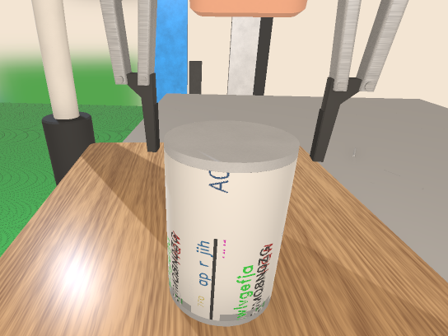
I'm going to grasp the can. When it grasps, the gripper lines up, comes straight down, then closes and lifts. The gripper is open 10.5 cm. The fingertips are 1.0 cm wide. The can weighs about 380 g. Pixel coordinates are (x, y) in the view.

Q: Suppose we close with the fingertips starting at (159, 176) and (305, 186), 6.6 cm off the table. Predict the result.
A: It slips out as the fingers close.
